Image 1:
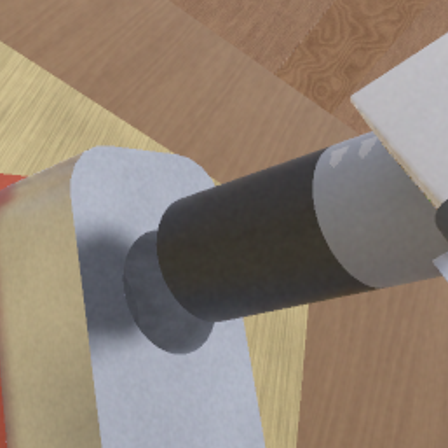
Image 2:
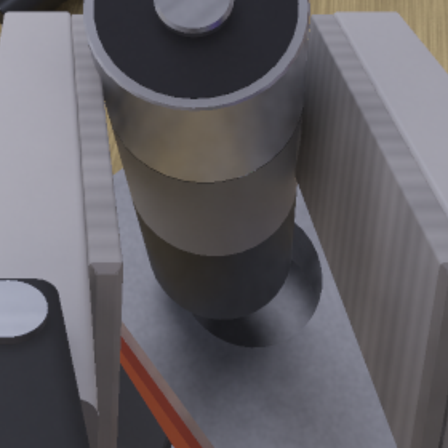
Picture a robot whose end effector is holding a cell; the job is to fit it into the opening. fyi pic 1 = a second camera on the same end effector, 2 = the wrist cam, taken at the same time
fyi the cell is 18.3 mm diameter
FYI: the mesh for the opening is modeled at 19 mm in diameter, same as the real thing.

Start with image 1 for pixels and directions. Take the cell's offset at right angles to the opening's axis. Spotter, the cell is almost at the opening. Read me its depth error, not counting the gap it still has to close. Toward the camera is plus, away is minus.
+1.8 mm
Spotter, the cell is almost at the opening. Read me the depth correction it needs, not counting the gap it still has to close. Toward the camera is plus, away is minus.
-1.8 mm
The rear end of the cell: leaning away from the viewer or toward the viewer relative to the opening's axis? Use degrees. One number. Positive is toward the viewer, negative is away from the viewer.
0
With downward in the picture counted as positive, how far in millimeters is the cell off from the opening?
-3.3 mm
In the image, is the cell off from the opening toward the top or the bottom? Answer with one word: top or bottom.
top
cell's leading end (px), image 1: (202, 259)
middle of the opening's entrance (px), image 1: (170, 291)
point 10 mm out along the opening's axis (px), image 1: (220, 278)
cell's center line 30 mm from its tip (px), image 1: (385, 208)
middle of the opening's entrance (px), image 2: (249, 273)
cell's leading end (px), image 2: (219, 246)
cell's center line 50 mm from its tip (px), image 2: (202, 82)
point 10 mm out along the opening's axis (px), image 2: (248, 251)
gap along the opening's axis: 9.5 mm
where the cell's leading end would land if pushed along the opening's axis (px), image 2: (221, 267)
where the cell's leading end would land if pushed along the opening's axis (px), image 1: (155, 271)
